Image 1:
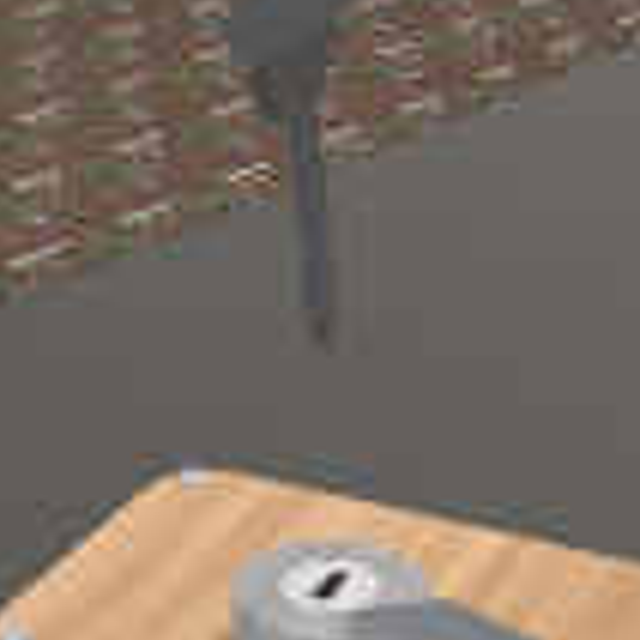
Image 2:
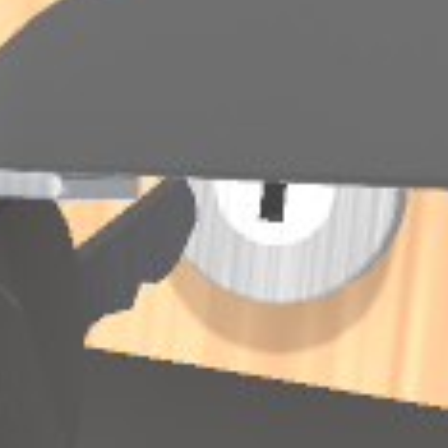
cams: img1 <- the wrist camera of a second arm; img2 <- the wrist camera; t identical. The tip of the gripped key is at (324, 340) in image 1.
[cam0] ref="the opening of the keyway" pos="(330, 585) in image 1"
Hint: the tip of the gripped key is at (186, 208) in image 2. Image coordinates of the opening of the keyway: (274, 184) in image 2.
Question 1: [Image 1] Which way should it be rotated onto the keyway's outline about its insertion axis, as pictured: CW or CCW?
CW
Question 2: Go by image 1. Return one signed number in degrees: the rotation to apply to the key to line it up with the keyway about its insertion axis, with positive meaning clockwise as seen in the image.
7
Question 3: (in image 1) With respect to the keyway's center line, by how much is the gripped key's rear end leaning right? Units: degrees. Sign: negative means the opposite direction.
-5
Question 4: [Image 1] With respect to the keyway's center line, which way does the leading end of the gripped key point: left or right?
right
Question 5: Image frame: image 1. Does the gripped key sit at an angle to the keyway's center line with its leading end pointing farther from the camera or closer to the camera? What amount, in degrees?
10° farther
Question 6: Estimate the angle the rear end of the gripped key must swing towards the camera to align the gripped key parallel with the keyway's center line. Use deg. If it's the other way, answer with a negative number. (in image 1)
-10
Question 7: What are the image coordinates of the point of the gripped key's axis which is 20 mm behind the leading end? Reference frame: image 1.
(310, 206)
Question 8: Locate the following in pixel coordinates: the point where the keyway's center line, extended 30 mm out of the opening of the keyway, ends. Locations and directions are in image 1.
(332, 377)
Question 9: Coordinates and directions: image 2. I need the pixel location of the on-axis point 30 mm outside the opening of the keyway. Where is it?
(209, 199)
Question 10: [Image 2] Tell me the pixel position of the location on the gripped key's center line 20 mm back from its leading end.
(119, 266)
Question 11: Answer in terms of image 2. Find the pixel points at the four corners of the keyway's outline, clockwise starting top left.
(267, 146), (290, 149), (282, 223), (258, 219)
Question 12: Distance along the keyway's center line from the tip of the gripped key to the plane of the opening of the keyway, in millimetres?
35 mm
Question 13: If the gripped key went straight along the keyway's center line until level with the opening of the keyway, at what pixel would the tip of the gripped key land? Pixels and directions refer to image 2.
(267, 189)
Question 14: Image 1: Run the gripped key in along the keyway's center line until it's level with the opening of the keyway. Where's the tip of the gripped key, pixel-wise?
(323, 586)
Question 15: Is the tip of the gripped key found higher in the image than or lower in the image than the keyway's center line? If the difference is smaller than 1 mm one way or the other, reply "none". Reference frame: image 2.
none
